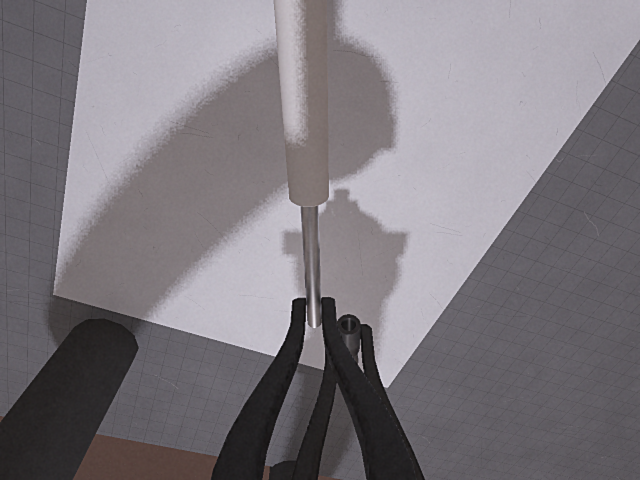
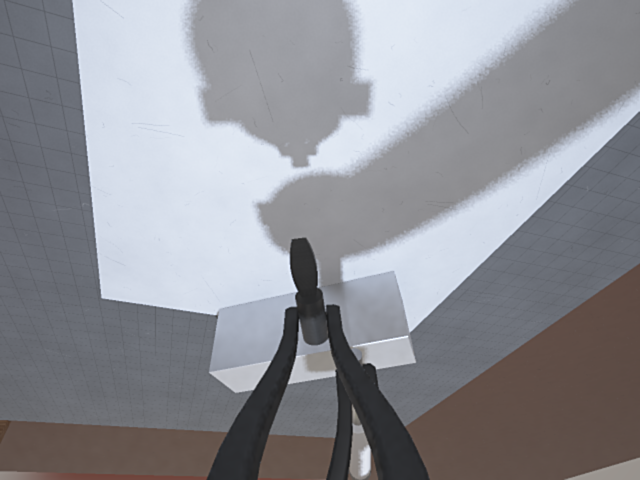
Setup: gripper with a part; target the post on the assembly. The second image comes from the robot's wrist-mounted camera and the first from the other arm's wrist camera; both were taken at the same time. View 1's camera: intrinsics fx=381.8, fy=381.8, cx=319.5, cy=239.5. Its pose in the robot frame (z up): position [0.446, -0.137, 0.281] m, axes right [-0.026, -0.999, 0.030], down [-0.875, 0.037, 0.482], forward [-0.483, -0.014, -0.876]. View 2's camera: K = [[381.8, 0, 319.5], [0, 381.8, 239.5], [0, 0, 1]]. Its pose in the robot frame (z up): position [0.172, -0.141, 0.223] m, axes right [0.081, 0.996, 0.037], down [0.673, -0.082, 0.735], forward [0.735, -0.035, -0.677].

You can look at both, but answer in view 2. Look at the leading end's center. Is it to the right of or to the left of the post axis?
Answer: Left
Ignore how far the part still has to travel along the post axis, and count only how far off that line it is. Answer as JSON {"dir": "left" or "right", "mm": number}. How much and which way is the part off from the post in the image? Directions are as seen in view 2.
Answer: {"dir": "left", "mm": 15.9}
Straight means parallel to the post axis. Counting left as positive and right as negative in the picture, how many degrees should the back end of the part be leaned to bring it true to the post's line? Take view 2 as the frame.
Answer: -2°
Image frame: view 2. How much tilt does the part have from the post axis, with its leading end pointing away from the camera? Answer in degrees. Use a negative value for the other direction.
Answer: -11
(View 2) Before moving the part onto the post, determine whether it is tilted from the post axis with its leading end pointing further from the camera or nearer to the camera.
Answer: Nearer
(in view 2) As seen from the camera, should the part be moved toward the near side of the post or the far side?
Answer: near
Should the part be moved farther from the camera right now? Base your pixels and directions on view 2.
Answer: No
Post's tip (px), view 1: [314, 322]
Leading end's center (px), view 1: [348, 324]
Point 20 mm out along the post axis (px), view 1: [315, 350]
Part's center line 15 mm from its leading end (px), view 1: [348, 339]
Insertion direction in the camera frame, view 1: [-0.02, -0.81, -0.58]
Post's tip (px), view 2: [354, 354]
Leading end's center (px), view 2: [316, 336]
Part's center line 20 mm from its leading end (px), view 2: [309, 300]
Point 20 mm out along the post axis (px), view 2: [353, 327]
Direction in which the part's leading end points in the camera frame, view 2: [0.13, 0.86, 0.49]
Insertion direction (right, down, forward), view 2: [0.09, 0.75, 0.65]
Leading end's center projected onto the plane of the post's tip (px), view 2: [317, 346]
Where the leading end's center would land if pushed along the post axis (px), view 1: [349, 312]
